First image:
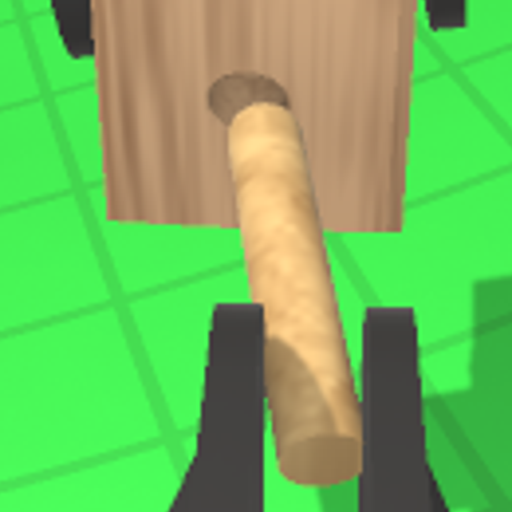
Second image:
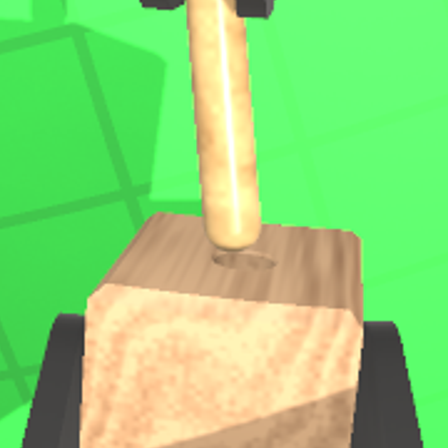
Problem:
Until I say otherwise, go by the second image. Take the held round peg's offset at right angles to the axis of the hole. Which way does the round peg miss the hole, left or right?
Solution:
left
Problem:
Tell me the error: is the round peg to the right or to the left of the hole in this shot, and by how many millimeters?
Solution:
To the left, 1.0 millimeters
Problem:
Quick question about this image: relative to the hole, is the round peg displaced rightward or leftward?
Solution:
It's displaced leftward.
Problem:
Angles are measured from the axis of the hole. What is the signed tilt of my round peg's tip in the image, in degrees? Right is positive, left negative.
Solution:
9°
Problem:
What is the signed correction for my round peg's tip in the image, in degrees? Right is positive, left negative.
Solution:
-9°
